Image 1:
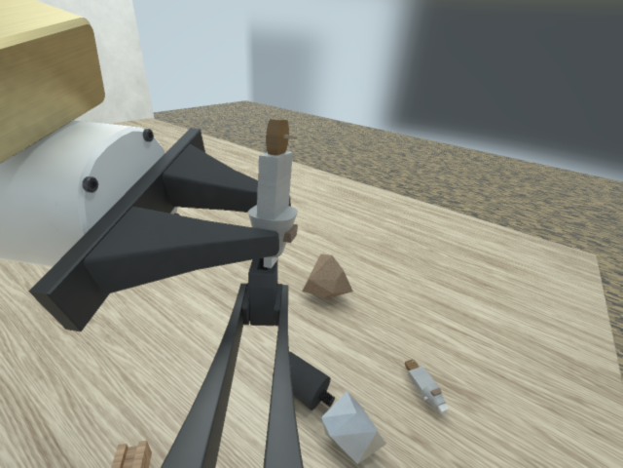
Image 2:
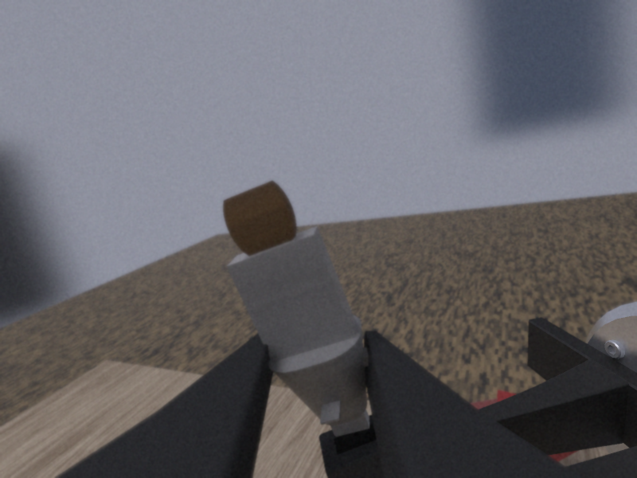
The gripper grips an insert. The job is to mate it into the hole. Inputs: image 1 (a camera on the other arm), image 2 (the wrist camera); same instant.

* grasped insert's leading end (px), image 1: x=270, y=263
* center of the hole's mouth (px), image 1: x=263, y=263
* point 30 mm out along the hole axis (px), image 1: x=262, y=192
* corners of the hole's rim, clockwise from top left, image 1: x=260, y=258, x=270, y=258, x=267, y=270, x=256, y=269
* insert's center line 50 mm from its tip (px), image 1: x=278, y=132
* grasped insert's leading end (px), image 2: x=352, y=427
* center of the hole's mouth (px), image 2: x=355, y=439
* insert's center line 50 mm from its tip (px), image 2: x=257, y=211
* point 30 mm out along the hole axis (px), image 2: x=311, y=313
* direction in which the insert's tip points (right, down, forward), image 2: [0.37, 0.90, 0.22]
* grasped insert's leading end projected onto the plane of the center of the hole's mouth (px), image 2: x=353, y=428
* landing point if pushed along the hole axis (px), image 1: x=270, y=264
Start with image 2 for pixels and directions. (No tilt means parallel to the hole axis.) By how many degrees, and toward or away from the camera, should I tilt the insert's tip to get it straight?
3 degrees, away from the camera.
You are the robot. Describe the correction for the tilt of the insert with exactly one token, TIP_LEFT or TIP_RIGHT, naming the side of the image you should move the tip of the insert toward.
TIP_LEFT
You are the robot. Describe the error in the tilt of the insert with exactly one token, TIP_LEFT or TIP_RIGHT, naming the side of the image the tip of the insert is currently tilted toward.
TIP_RIGHT
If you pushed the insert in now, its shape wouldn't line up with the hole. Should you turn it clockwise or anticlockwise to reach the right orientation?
Turn it anticlockwise.
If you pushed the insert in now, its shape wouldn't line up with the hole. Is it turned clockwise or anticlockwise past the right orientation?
It's turned clockwise past it.
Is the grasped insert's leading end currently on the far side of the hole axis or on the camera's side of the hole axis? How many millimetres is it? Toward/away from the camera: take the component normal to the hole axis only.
far side, 3 mm
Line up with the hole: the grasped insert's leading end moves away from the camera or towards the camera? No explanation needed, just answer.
towards
